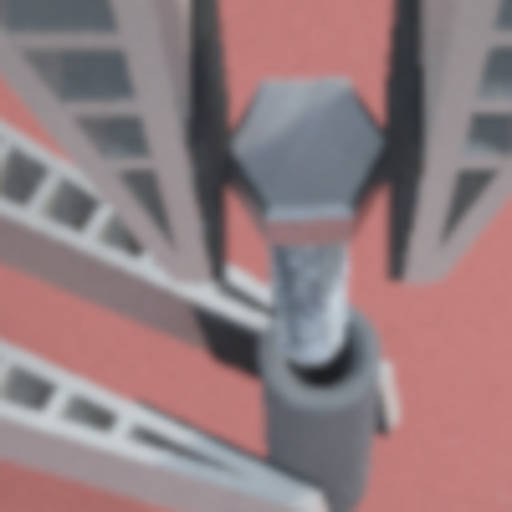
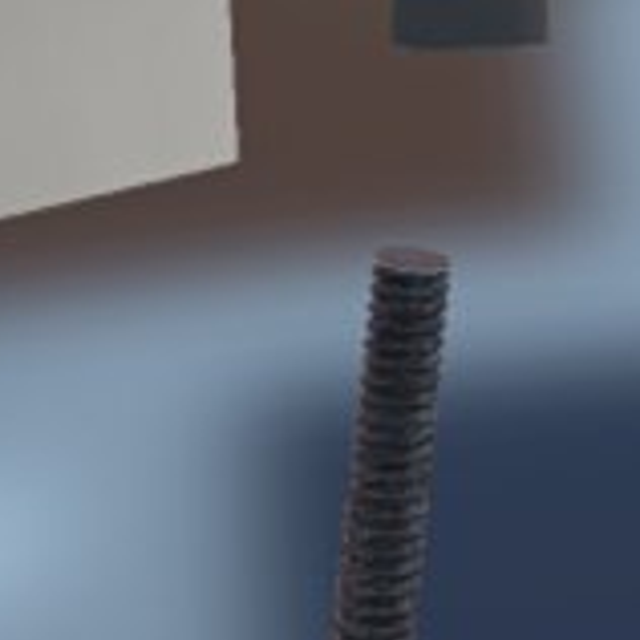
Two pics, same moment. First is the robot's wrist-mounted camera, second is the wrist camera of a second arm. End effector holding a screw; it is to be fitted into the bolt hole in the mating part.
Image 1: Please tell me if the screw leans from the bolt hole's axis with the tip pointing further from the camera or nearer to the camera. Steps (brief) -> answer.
If it were straight, the screw would be seen about 23° from end-on
It's seen about 16° from end-on
Its rear end leans 23 - 16 = 7° nearer to the camera, so its tip points further from the camera
So: Further

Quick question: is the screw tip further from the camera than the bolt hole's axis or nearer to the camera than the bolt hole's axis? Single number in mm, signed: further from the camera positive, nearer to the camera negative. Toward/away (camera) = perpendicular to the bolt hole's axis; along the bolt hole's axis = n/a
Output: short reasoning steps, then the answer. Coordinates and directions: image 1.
Image 1: tip at (308, 332), bolt hole at (320, 352)
Image 2: tip at (413, 256), bolt hole at (469, 48)
Let g be the gap along the axis, d the offset away from image 1's camera, and s the offset to the right in image 1
s ≈ -1.5 mm
In image 1 it looks 2.3 mm out along the axis: 0.37 g + 0.93 d + 0.01 s = 2.3
In image 2 it looks 19.5 mm out along the axis: 1.0 g + 0.01 d - 0.02 s = 19.5
Solving: g = 19.5 mm, d = -5.3 mm
So: -5.3

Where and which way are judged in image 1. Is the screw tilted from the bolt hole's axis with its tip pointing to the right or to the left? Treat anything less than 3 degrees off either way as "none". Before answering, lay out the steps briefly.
Tip at (308, 332)
50 mm back along its center line: (307, 171)
If it were straight, that would be at (308, 110)
The difference has a component of 0.5 px to the left
At about 11.64 px/mm, that's 0.5 / 11.64 = 0.0 mm
Its rear end leans asin(0.0 / 50) = 0° that way
So: none

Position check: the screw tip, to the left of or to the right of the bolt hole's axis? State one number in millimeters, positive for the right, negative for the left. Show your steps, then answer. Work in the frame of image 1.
Tip at (308, 332), bolt hole at (320, 352)
Gap along the axis ≈ 19.5 mm
Pushed straight in, it lands at (308, 392)
Its miss has a component of 12.2 px to the left
Scale that way ≈ 8.06 px/mm
Offset = 12.2 / 8.06 = 1.5 mm
So: -1.5
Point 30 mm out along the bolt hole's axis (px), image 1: (322, 249)
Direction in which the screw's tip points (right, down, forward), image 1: [0.00, 0.34, 0.94]
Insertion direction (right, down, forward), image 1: [0.00, 0.45, 0.89]
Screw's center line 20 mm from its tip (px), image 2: (389, 478)
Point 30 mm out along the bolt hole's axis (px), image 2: (469, 376)
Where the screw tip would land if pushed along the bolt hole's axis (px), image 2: (414, 48)

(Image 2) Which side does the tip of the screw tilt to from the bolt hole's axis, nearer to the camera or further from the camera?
Nearer

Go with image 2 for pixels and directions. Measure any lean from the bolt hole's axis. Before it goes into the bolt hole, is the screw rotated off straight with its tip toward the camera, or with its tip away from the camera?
It's rotated with its tip toward the camera.
